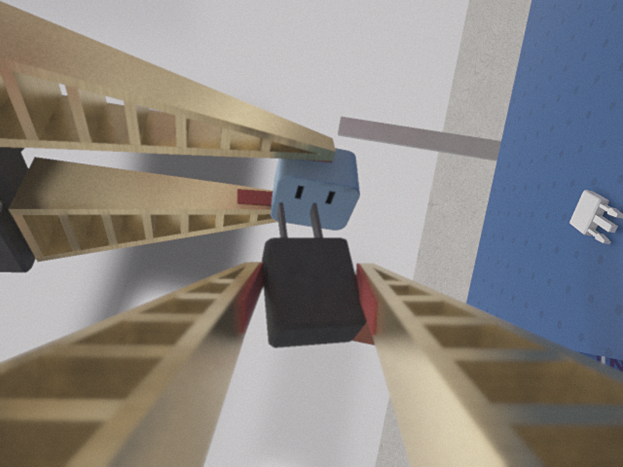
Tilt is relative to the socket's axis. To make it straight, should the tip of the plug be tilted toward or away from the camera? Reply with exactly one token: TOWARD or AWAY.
AWAY
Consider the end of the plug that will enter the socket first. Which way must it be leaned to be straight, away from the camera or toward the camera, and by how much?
Away from the camera, 5°
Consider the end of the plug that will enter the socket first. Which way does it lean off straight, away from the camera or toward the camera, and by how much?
Toward the camera, 5°
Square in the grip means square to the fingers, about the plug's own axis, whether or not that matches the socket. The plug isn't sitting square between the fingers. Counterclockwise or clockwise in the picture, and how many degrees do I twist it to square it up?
Counterclockwise, 11°
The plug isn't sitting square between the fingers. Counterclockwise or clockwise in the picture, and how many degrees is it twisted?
Clockwise, 11°
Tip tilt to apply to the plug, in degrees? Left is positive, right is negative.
-9°
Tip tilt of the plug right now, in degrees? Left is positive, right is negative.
+9°
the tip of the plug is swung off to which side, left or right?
left
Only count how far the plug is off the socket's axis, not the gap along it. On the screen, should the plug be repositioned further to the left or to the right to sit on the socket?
It should be repositioned further to the right.
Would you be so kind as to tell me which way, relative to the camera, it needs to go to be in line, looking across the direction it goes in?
Away from the camera
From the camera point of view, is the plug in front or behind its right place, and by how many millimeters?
In front, 2.5 mm
